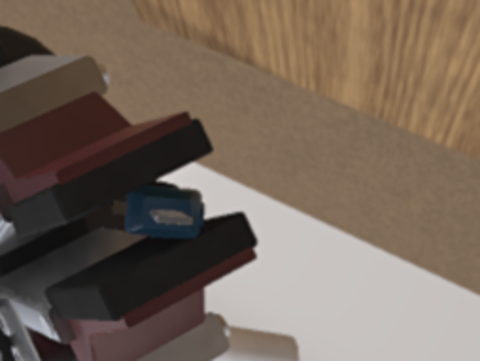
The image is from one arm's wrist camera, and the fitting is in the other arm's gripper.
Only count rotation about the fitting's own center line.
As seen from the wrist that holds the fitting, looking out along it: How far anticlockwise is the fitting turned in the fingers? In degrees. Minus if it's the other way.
30
